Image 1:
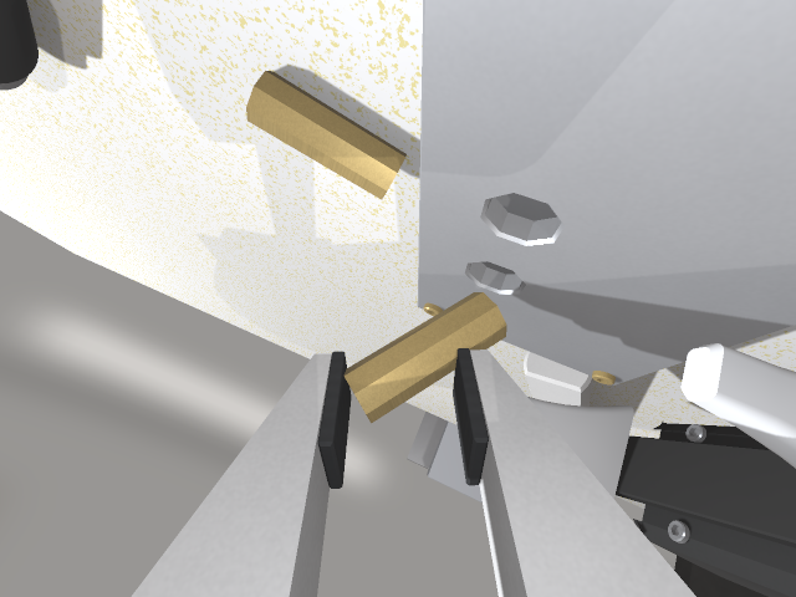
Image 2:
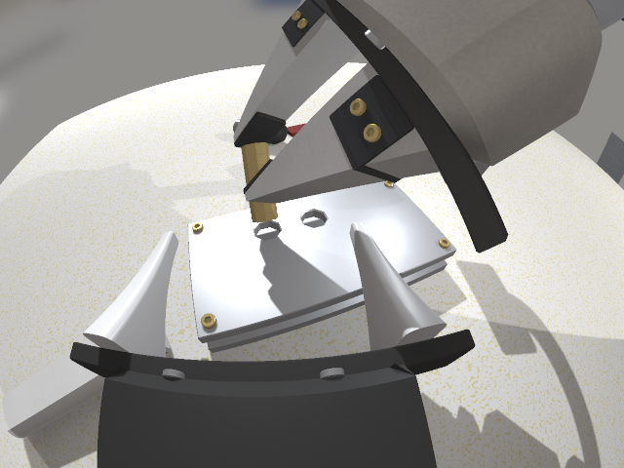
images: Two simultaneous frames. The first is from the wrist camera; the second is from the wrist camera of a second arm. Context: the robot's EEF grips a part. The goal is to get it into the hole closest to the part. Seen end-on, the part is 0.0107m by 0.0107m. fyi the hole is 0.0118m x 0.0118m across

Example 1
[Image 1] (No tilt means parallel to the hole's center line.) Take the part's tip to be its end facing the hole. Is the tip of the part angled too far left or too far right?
Too far right

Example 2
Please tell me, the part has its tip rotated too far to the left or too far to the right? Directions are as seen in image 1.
Too far to the right.

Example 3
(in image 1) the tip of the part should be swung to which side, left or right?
left

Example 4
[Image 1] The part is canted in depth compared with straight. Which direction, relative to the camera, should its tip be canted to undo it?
Toward the camera

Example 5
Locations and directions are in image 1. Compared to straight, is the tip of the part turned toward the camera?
No

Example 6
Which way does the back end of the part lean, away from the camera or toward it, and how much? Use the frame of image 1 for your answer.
Toward the camera, 5 degrees.

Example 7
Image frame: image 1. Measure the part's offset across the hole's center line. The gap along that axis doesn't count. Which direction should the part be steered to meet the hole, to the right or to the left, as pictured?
It should be steered to the left.
